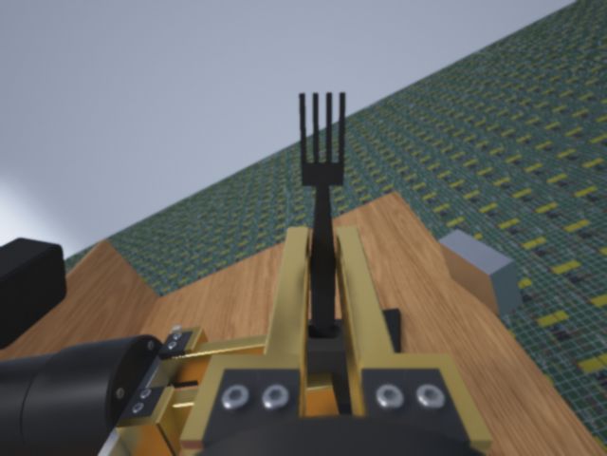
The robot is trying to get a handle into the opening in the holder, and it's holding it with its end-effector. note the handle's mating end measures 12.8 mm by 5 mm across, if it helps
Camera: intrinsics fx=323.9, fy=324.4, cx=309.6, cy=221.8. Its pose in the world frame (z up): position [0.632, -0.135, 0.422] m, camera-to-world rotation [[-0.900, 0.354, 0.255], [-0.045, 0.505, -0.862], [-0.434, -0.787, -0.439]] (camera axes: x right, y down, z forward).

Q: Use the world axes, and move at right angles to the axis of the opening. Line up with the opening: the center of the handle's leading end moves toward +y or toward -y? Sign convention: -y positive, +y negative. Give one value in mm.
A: -0.3
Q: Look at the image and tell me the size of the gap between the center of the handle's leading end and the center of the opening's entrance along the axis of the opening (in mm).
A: 2.4
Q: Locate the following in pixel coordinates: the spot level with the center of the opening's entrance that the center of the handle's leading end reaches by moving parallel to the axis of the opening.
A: (323, 330)
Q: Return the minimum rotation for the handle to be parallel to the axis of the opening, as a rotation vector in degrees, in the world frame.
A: [0, 0, 0]
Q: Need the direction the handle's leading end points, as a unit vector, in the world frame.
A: [0.41, 0.13, -0.90]
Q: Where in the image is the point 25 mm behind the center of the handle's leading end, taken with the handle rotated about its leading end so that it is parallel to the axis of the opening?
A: (322, 287)
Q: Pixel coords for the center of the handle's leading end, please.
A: (323, 327)
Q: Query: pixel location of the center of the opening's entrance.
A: (323, 331)
